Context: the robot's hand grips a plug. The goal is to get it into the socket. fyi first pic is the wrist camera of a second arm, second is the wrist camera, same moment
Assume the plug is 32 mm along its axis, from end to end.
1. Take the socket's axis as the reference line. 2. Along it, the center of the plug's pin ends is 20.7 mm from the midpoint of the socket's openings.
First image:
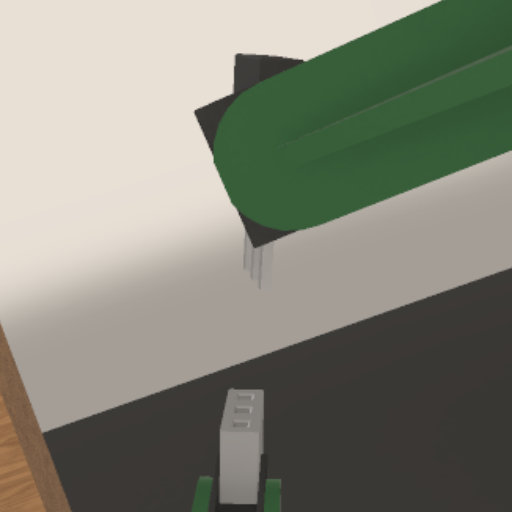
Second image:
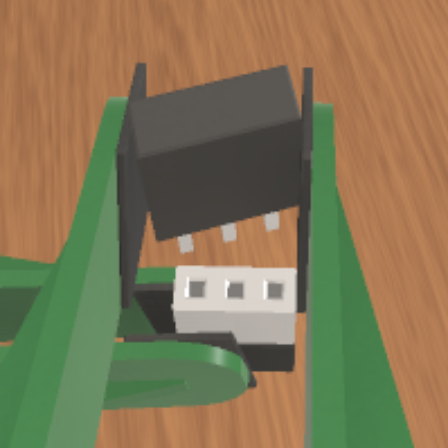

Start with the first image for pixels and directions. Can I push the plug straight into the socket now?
No. Turn the plug 16° clockwise, as seen from its tail end. Shift the plug 1.6 mm left. Then push it straight in.
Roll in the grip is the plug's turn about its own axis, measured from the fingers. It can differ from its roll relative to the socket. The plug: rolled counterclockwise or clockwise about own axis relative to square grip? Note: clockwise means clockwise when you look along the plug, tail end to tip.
Counterclockwise
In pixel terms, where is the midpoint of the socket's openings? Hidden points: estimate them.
[243, 409]
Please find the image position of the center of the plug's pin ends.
[256, 278]
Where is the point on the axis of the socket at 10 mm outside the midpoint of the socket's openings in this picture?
[244, 347]
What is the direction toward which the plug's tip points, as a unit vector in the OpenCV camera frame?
[-0.07, 0.97, 0.25]
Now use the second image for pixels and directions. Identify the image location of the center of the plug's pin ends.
[229, 234]
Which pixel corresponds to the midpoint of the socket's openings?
[235, 288]
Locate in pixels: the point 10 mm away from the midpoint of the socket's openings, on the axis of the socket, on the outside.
[233, 257]
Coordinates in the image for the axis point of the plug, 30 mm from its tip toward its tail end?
[214, 117]
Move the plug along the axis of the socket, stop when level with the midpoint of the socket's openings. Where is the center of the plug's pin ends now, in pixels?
[233, 301]
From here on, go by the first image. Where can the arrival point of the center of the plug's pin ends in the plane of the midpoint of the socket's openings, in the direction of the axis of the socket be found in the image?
[253, 409]
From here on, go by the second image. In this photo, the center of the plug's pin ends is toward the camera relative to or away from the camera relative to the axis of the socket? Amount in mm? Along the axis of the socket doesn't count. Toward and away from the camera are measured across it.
Toward, 1.6 mm
